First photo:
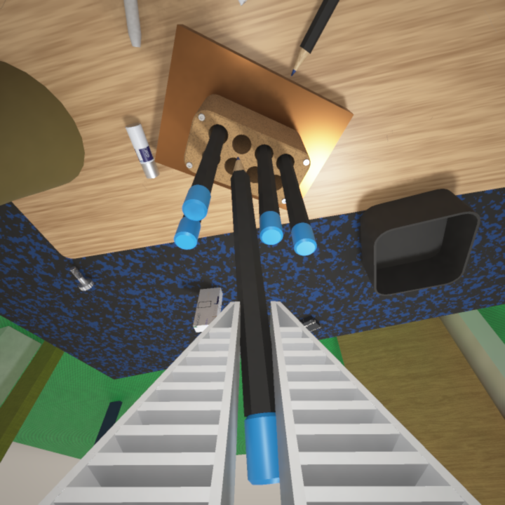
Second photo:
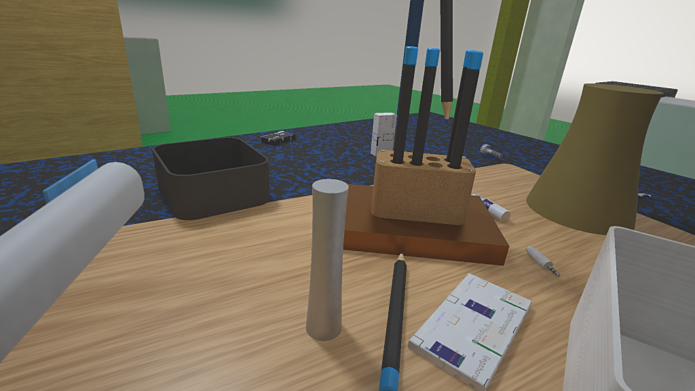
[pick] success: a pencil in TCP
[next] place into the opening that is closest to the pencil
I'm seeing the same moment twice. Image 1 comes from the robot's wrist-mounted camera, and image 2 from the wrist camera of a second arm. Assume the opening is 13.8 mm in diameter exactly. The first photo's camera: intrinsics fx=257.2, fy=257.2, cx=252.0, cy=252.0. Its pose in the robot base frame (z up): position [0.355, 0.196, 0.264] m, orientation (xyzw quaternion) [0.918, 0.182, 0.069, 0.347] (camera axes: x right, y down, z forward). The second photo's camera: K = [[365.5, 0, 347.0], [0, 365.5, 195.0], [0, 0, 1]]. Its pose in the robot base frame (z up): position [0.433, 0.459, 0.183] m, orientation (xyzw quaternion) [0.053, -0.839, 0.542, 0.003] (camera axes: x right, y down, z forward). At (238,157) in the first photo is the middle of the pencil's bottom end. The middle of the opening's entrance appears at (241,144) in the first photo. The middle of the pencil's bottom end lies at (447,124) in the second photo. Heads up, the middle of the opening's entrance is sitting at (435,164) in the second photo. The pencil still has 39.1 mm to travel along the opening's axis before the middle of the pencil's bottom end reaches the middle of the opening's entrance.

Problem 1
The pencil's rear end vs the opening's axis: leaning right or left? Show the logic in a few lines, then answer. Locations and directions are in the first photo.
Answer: Leading end at (238,157)
50 mm back along its center line: (243,217)
If it were straight, that would be at (233,200)
The difference has a component of 12.3 px right
At about 2.2 px/mm, that's 12.3 / 2.2 = 5.6 mm
Its rear end leans asin(5.6 / 50) = 6° that way, so its leading end points left
Answer: Right
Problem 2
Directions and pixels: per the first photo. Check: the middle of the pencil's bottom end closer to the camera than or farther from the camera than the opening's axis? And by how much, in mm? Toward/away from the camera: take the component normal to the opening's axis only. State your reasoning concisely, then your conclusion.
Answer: The first photo: leading end at (238,157), opening at (241,144)
The second photo: leading end at (447,124), opening at (435,164)
Let g be the gap along the axis, d the offset away from the first photo's camera, and s the offset to the right in the first photo
s ≈ -1.5 mm
In the first photo it looks 7.2 mm out along the axis: 0.32 g + 0.95 d + 0.01 s = 7.2
In the second photo it looks 35.7 mm out along the axis: 0.95 g + 0.28 d - 0.13 s = 35.7
Solving: g = 39.0 mm, d = -5.5 mm
Answer: 5.5 mm closer
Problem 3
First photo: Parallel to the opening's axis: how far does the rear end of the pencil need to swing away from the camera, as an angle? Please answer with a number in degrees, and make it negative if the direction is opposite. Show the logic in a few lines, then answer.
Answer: If it were straight, the pencil would be seen about 21° from end-on
It's seen about 32° from end-on
Its rear end leans 32 - 21 = 11° farther from the camera, so its leading end points closer to the camera
Answer: -11
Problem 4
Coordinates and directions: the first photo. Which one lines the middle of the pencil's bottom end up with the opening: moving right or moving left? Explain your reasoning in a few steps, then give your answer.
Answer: Leading end at (238,157), opening at (241,144)
Gap along the axis ≈ 39.1 mm
Pushed straight in, it lands at (240,136)
Its miss has a component of 2.2 px left
Scale that way ≈ 1.42 px/mm
Offset = 2.2 / 1.42 = 1.5 mm
Answer: Right
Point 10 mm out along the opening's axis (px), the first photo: (241,149)
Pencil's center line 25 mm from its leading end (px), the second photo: (446,94)
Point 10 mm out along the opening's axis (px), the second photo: (437,154)
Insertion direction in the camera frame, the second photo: [-0.06, 0.91, 0.41]
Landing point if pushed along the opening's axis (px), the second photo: (439,167)
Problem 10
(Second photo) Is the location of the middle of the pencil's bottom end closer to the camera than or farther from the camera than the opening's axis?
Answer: Closer
